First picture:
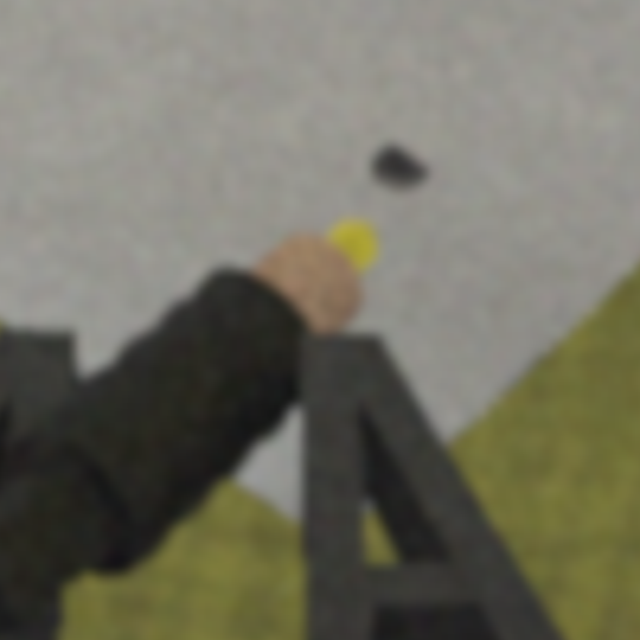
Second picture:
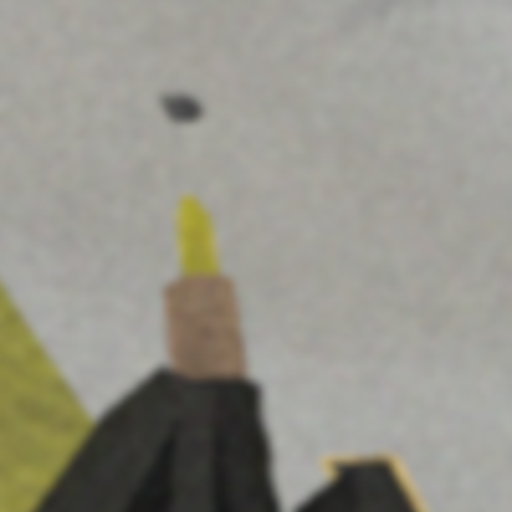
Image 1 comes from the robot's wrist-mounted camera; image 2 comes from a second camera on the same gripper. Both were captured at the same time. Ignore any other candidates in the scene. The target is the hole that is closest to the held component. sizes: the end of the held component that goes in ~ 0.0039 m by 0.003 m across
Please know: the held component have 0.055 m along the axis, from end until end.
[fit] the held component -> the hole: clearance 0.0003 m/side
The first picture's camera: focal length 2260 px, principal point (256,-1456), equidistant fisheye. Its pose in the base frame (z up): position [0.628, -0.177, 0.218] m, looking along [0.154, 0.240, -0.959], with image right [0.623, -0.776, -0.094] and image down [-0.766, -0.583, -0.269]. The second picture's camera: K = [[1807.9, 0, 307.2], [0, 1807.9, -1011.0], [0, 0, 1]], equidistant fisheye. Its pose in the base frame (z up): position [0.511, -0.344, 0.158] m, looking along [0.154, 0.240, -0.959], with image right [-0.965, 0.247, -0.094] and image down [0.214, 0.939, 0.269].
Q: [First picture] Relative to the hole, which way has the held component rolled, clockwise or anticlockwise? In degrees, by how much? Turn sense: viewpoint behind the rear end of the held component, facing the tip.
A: Hard to tell from this view: probably between 30° clockwise and 5° anticlockwise. I'd look again from closer, or from another side.

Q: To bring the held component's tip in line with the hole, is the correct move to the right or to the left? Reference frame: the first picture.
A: Right

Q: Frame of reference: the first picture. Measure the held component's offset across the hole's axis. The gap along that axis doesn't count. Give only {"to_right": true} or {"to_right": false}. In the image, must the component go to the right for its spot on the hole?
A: {"to_right": true}

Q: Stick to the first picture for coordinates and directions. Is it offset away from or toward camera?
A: Away

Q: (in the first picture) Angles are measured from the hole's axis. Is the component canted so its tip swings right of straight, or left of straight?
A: Right

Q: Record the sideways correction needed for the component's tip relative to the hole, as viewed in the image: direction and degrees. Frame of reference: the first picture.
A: Left, 19°

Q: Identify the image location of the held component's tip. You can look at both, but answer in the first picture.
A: (367,230)

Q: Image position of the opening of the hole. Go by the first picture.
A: (400,168)

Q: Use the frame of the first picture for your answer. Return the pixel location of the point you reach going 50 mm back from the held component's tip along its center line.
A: (14,556)

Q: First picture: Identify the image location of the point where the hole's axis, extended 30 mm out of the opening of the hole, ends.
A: (383,354)

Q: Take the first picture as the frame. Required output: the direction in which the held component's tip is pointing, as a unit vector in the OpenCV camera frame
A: [0.41, 0.27, 0.87]

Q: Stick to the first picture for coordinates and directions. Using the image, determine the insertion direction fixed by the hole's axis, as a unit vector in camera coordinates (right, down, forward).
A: [0.09, 0.27, 0.96]

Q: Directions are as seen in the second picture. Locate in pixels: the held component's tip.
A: (186,198)

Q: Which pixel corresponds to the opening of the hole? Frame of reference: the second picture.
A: (178,108)

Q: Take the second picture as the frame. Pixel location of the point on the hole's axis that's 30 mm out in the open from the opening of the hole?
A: (122,384)

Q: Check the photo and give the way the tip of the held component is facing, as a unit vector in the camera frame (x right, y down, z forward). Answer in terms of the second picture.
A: [-0.15, -0.47, 0.87]

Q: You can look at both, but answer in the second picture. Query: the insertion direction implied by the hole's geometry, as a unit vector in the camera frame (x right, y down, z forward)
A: [0.09, -0.27, 0.96]

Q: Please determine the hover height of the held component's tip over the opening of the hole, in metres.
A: 0.0098 m

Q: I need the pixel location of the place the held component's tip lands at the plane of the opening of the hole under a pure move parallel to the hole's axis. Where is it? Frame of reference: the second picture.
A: (202,114)

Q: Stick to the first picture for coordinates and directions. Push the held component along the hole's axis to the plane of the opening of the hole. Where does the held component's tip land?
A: (374,175)

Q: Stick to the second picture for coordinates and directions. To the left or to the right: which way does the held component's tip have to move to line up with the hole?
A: Left
